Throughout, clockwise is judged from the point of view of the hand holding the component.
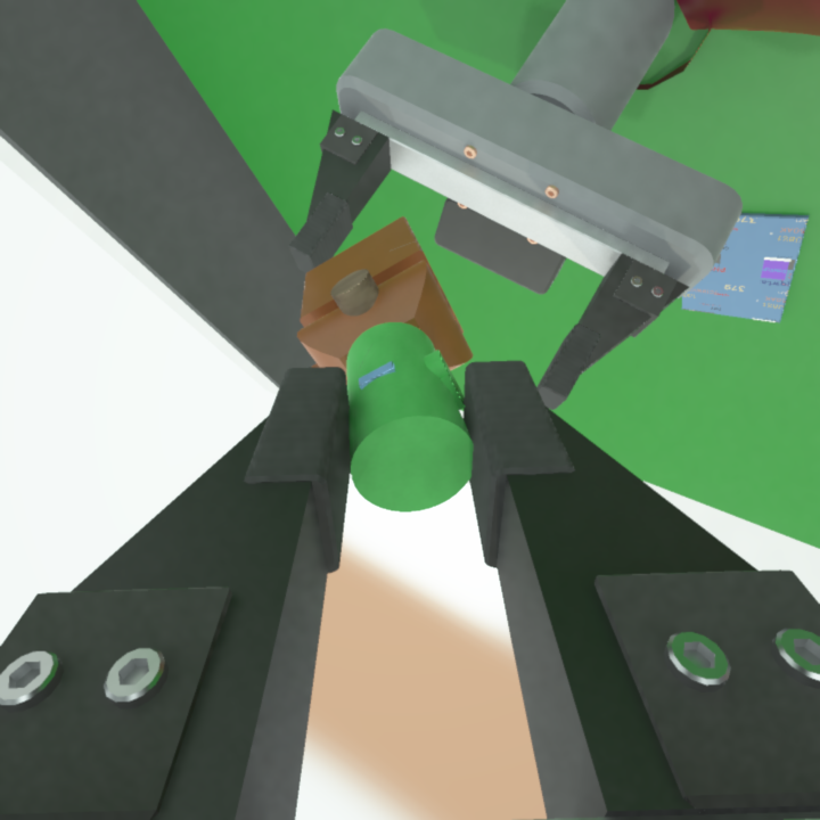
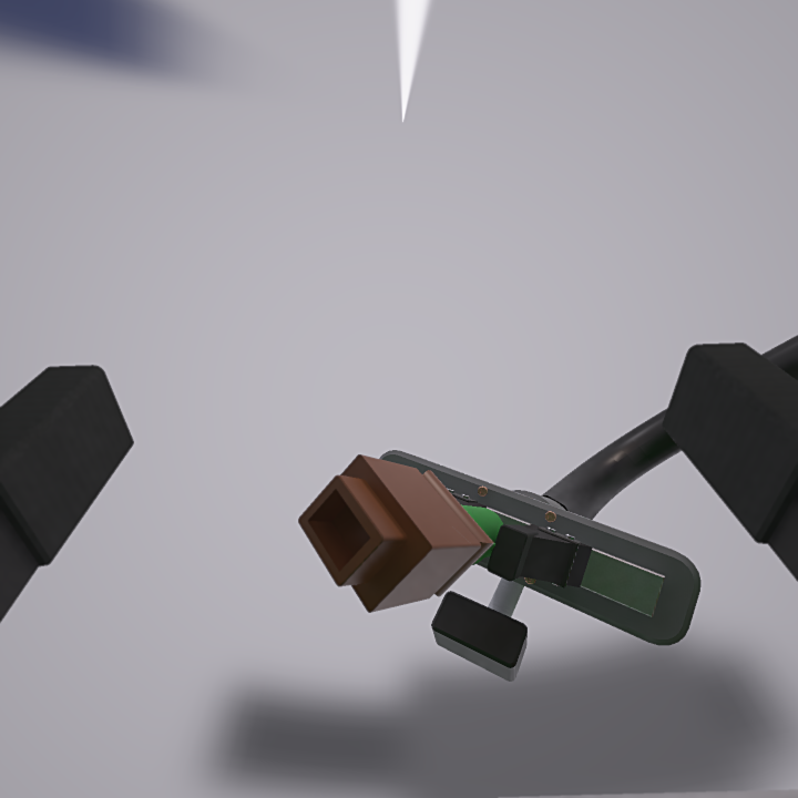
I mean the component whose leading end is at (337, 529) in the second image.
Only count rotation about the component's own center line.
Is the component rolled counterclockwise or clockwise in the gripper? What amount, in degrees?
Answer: 26° counterclockwise
